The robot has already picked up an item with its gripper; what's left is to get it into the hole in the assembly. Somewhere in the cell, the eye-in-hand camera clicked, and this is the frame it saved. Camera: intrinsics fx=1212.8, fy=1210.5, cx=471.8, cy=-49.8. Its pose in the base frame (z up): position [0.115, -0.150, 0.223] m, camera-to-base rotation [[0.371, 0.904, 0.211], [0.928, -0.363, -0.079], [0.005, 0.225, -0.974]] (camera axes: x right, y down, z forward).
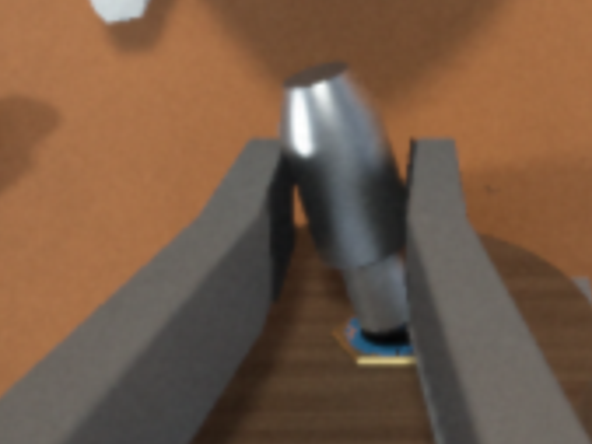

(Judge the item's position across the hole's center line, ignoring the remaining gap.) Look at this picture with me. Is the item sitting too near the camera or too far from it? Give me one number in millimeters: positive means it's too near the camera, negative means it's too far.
+1.6 mm

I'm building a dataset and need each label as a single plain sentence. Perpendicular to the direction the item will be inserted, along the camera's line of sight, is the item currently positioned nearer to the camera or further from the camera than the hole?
It is positioned nearer to the camera.

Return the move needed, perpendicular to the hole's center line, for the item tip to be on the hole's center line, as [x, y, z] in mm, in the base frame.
[0.0, 0.1, -1.6]

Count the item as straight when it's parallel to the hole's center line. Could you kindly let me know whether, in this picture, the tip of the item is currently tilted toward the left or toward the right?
The tip is tilted toward the right.

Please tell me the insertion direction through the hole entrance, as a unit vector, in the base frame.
[0.93, -0.37, 0.00]
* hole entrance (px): [393, 330]
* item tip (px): [392, 320]
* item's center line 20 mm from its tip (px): [356, 206]
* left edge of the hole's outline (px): [360, 331]
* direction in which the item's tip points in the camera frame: [0.26, 0.94, 0.22]
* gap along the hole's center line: 2.5 mm
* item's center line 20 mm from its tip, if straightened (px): [390, 201]
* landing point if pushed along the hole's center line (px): [392, 335]
